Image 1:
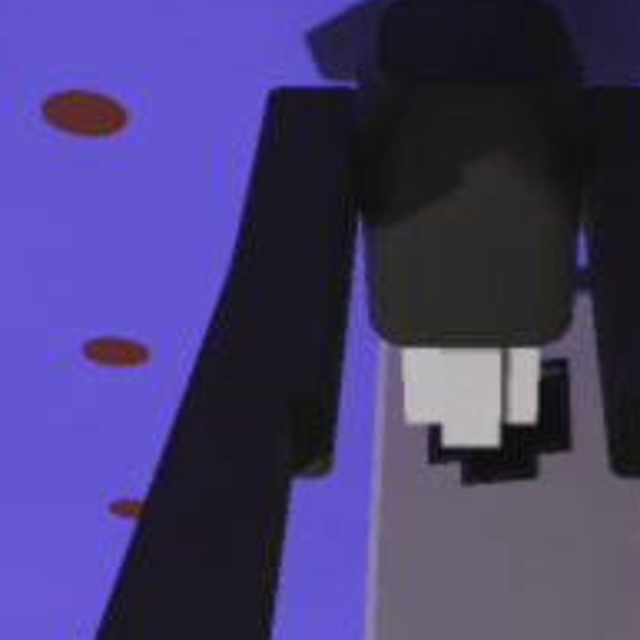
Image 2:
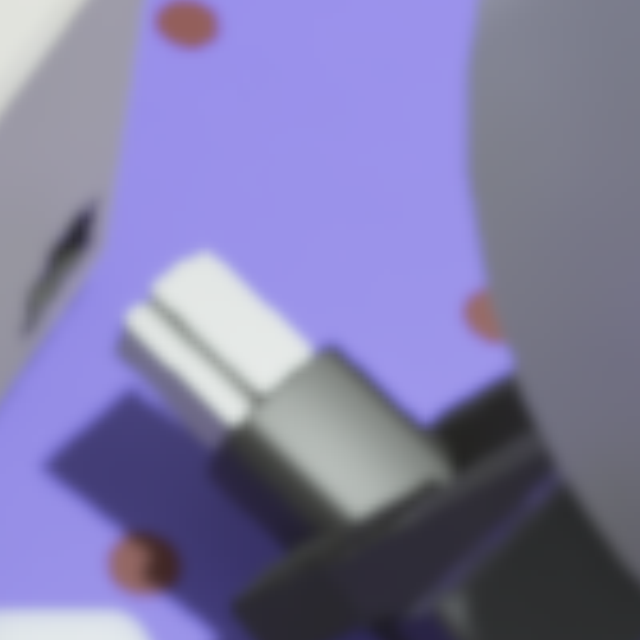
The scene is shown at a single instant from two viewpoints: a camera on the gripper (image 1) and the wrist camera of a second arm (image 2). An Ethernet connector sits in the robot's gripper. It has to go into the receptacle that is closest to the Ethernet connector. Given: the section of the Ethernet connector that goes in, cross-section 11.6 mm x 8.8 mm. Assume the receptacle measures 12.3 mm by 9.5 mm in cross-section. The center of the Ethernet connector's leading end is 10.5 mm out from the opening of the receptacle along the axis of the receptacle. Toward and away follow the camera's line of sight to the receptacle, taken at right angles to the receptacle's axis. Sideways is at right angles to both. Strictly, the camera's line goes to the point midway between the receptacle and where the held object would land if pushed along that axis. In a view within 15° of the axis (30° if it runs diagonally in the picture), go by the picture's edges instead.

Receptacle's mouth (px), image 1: (499, 410)
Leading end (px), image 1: (470, 389)
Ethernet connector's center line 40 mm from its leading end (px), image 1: (470, 94)
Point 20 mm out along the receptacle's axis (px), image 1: (445, 319)
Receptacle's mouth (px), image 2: (60, 268)
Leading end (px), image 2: (157, 300)
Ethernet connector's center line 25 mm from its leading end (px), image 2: (342, 476)
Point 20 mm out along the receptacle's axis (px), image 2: (239, 358)
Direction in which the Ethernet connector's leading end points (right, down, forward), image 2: [-0.66, -0.65, 0.38]
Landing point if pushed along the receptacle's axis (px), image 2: (63, 253)
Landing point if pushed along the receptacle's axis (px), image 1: (498, 434)
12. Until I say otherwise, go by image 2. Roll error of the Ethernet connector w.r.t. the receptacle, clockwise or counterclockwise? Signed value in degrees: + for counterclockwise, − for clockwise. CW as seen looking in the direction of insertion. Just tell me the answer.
1
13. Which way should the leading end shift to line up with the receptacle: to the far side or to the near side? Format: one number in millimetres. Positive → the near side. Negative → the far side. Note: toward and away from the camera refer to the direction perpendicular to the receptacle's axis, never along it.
-1.8
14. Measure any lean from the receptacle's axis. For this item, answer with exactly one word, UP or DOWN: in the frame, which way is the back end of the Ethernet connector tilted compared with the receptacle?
DOWN
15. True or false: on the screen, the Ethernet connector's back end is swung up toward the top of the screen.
False
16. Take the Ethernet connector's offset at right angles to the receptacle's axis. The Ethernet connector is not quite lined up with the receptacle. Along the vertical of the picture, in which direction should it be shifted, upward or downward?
Downward
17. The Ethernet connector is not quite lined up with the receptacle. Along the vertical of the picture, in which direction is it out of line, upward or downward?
Upward
